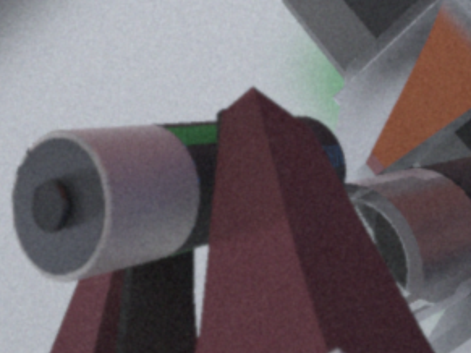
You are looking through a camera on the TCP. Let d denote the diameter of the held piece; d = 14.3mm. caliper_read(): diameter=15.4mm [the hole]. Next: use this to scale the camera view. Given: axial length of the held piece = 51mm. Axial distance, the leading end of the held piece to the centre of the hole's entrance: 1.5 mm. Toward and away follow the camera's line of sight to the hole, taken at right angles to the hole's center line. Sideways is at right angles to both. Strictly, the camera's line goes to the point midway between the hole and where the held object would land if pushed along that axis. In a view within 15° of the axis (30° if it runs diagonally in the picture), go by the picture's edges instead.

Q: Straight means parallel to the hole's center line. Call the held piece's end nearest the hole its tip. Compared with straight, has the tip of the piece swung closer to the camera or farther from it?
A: farther
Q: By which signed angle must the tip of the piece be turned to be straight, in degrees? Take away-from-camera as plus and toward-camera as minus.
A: -4°
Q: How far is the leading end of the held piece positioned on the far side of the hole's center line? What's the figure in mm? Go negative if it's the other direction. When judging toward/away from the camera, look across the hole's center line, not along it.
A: +3
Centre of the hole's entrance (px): [355, 260]
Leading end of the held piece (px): [303, 165]
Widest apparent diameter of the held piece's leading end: 102 px
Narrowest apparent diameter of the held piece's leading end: 83 px
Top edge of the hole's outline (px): [339, 203]
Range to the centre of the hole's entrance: 12.7 cm
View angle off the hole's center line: 33 deg
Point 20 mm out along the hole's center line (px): [271, 289]
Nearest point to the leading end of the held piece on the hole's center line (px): [349, 262]
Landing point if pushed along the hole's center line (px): [309, 164]
